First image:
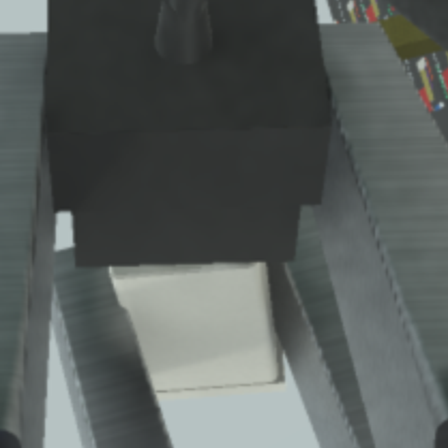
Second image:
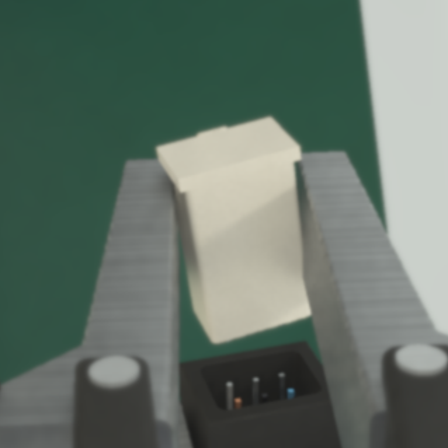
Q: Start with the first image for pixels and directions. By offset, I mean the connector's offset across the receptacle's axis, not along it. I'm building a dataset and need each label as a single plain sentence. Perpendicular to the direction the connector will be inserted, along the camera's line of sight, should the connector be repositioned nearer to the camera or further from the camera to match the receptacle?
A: It should be repositioned nearer to the camera.
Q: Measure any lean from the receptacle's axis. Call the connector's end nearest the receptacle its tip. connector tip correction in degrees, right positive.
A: 8
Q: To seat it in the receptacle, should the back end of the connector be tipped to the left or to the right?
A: left
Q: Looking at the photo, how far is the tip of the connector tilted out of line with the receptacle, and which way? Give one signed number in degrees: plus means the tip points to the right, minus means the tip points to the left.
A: -8°
